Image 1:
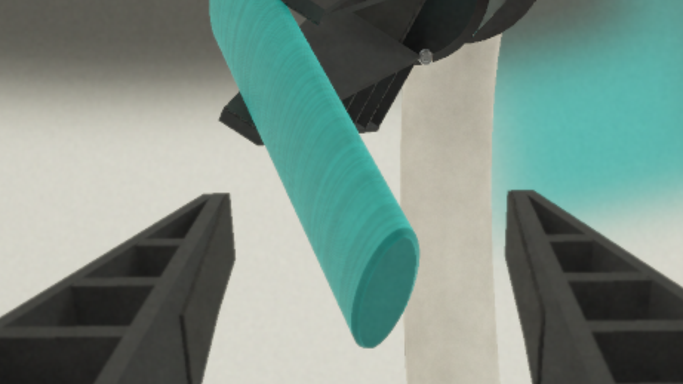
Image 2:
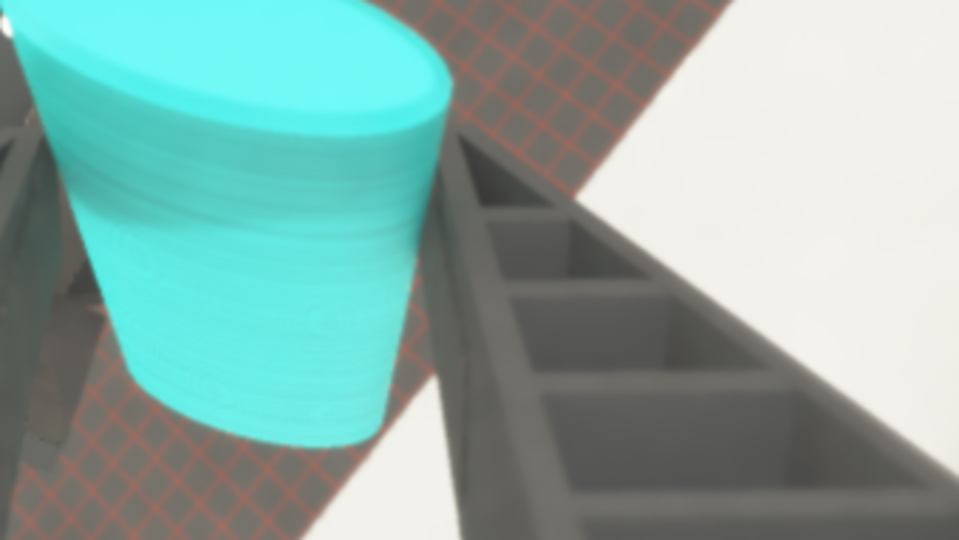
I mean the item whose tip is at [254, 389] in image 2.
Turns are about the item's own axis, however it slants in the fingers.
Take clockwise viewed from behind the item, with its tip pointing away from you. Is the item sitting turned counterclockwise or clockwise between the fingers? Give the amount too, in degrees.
16 degrees clockwise
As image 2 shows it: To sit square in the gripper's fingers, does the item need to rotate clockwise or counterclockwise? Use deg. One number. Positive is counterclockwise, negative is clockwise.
+16
